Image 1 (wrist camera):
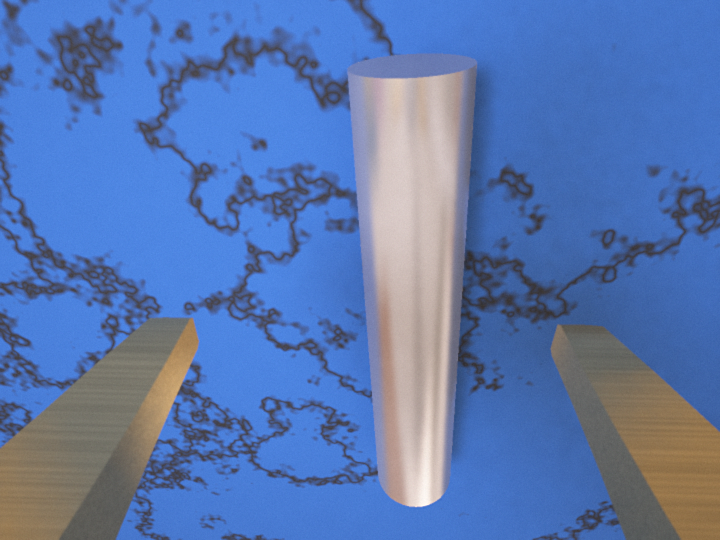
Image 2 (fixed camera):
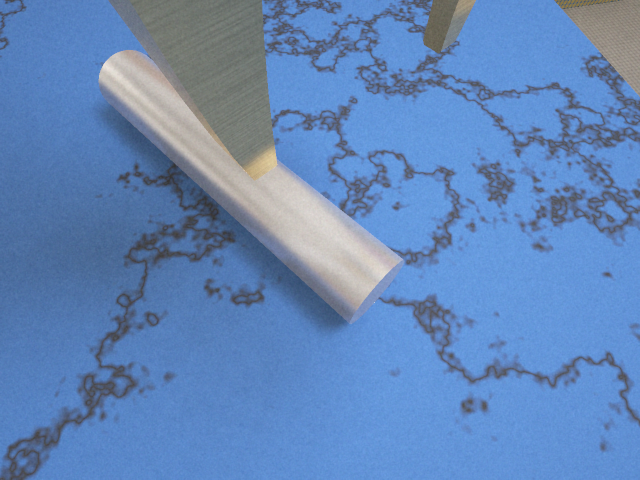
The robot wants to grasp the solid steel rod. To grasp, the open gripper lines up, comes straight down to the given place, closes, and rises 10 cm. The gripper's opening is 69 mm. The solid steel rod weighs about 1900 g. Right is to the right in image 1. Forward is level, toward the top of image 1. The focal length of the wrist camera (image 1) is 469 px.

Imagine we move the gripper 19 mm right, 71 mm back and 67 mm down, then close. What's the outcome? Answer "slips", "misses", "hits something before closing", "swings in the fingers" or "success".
slips
